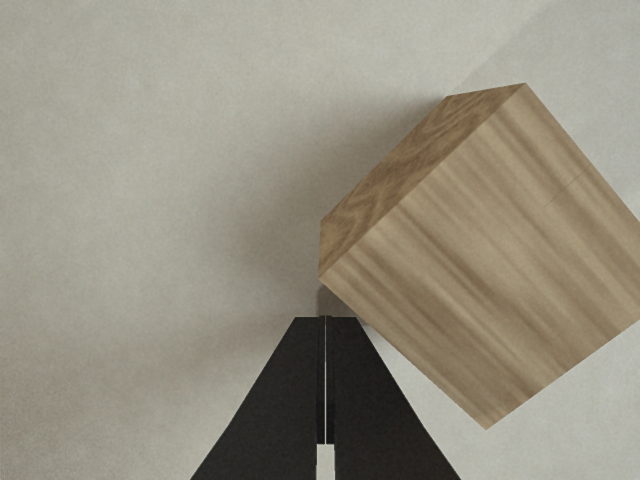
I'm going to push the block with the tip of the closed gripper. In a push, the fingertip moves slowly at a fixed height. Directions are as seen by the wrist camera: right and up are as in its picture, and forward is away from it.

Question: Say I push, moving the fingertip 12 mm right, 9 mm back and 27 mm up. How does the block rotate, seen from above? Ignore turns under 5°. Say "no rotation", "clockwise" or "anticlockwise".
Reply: clockwise

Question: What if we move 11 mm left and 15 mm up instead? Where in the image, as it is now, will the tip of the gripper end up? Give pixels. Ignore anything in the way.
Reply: [290, 283]
